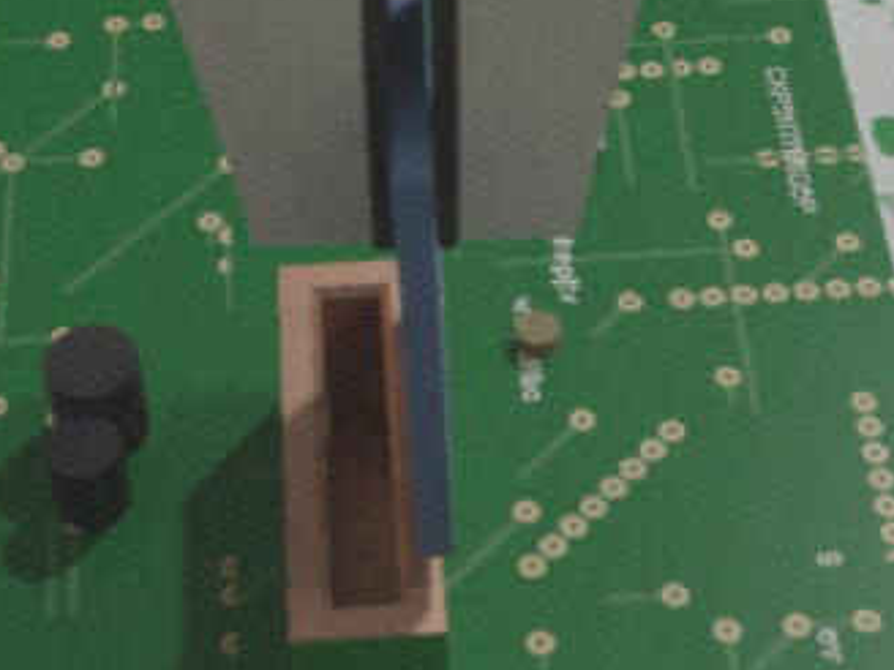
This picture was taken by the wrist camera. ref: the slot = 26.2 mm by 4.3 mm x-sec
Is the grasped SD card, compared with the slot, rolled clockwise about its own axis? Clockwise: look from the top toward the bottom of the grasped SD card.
Yes
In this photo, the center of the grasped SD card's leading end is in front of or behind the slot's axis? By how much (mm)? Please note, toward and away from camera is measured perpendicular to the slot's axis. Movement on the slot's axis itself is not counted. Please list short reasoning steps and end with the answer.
Bottom at (432, 417), slot at (357, 437)
Gap along the axis ≈ 2.1 mm
Pushed straight in, it lands at (433, 437)
Its miss has a component of 4.0 px toward the viewer
Scale that way ≈ 11.77 px/mm
Offset = 4.0 / 11.77 = 0.3 mm
Final answer: In front, 0.3 mm
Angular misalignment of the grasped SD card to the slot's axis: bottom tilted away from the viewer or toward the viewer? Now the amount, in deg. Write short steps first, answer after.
If it were straight, the grasped SD card would be seen about 39° from end-on
It's seen about 42° from end-on
Its top leans 42 - 39 = 3° away from the viewer, so its bottom points toward the viewer
Final answer: Toward, 3°
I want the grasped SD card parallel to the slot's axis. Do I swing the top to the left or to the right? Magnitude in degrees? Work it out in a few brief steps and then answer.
Bottom at (432, 417)
30 mm back along its center line: (407, 63)
If it were straight, that would be at (419, 82)
The difference has a component of 10.2 px to the left
At about 17.72 px/mm, that's 10.2 / 17.72 = 0.6 mm
Its top leans asin(0.6 / 30) = 1° that way, so its bottom points to the right
Final answer: Right, 1°
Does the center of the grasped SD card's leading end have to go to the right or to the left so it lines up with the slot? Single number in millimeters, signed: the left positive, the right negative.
5.1
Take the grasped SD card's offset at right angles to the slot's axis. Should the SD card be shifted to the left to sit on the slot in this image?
Yes
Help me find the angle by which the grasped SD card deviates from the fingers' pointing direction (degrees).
5°
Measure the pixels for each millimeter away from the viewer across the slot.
11.8
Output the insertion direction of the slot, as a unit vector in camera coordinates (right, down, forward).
[0.02, 0.64, 0.76]
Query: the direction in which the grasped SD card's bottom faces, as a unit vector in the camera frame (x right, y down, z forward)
[0.04, 0.68, 0.73]
